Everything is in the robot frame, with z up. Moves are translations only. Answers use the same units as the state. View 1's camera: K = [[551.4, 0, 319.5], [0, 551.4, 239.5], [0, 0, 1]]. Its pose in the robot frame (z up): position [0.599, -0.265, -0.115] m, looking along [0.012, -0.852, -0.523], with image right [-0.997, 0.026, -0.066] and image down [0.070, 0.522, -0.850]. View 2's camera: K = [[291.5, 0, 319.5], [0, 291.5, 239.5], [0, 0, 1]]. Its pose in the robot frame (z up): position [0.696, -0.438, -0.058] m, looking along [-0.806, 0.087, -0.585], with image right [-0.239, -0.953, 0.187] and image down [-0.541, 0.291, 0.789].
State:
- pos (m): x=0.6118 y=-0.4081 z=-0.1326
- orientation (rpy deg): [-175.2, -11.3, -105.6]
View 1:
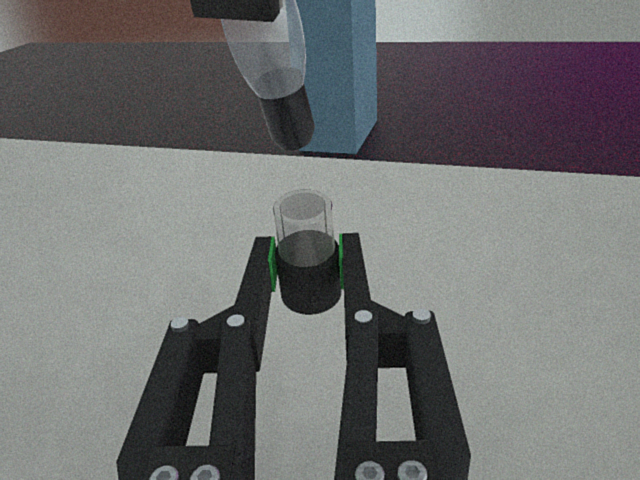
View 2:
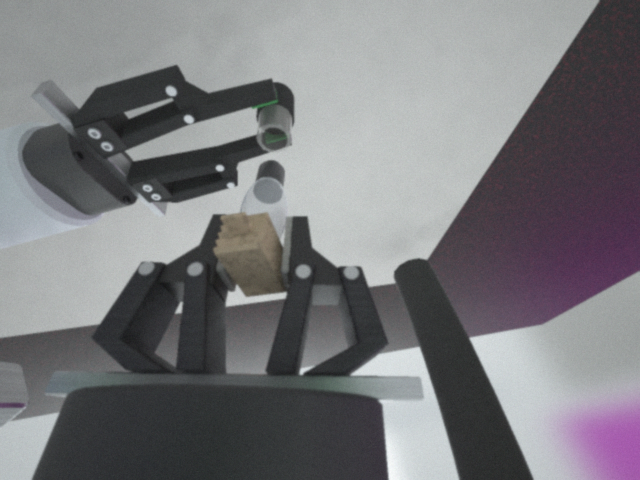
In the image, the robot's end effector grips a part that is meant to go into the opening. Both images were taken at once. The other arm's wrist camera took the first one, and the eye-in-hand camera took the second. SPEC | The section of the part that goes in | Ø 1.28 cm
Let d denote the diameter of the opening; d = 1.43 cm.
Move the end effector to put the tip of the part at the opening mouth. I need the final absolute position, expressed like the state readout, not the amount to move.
x=0.6117 y=-0.4113 z=-0.1550

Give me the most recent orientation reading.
[-175.2, -11.3, -105.6]
